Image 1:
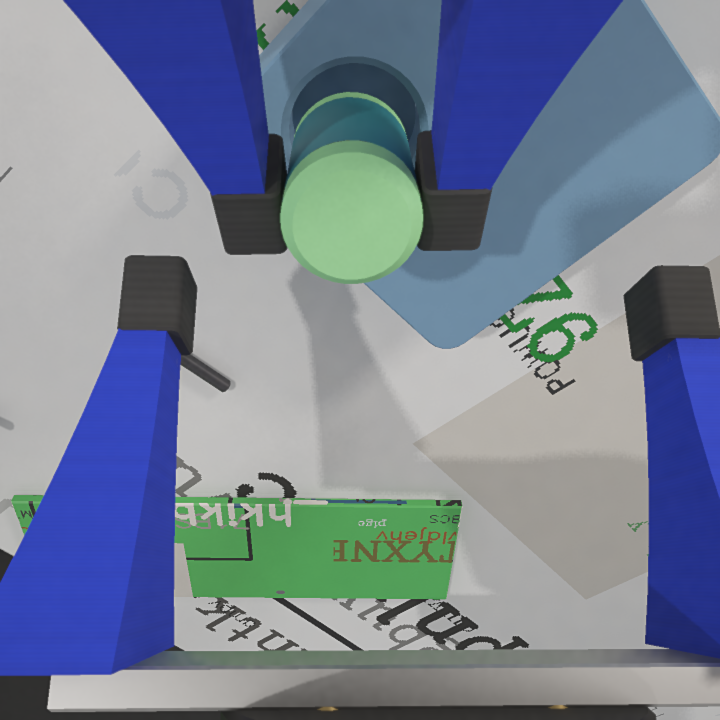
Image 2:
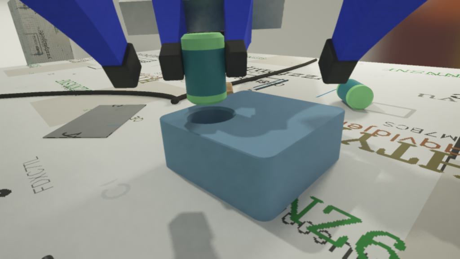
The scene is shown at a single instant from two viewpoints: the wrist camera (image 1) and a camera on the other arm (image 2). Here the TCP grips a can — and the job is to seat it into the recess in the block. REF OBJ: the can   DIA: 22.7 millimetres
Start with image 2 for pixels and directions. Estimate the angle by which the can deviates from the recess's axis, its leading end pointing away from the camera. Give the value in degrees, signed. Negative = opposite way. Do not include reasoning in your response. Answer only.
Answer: 0

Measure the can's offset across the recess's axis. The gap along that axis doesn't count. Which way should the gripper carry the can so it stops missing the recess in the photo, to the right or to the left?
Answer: It should carry it to the right.

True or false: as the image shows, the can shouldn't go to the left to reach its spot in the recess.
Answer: True

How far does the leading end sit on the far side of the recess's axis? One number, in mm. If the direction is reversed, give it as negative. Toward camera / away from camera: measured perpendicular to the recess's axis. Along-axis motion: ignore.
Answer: +0.2

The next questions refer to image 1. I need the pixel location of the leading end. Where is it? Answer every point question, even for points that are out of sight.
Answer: [350, 148]

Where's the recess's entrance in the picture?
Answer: [354, 134]

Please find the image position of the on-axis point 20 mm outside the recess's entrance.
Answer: [355, 169]

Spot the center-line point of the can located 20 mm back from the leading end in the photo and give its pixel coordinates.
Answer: [351, 187]

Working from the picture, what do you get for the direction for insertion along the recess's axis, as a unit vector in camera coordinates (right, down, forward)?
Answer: [-0.01, -0.59, 0.81]

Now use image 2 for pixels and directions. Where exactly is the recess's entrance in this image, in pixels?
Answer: [209, 114]

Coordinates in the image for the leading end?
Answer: [207, 100]

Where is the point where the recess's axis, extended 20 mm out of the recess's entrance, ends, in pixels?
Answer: [207, 80]

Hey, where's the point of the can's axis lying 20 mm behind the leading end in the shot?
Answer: [204, 65]

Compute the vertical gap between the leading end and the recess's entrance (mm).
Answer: 8.5

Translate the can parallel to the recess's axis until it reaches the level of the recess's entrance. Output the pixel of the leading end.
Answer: [208, 114]

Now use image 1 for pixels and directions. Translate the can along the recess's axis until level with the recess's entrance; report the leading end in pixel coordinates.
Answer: [350, 134]
